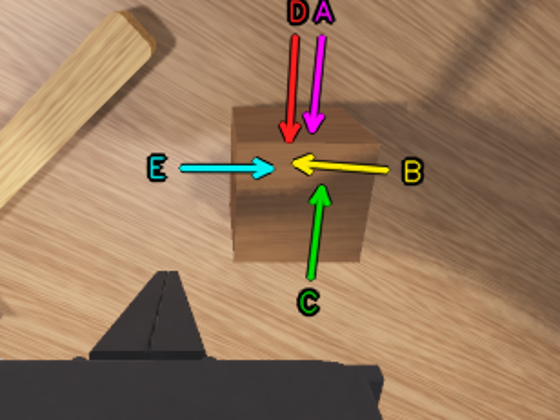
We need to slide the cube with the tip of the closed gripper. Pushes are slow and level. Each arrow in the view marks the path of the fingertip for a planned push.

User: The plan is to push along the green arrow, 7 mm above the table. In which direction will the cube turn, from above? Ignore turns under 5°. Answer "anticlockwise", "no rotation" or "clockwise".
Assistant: anticlockwise
